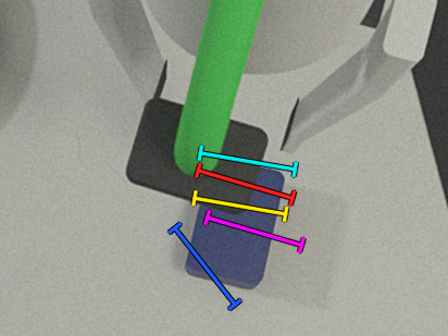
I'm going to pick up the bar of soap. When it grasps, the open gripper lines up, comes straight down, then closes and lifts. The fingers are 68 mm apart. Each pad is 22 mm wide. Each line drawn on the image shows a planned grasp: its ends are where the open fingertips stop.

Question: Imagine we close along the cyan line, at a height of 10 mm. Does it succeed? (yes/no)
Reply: no
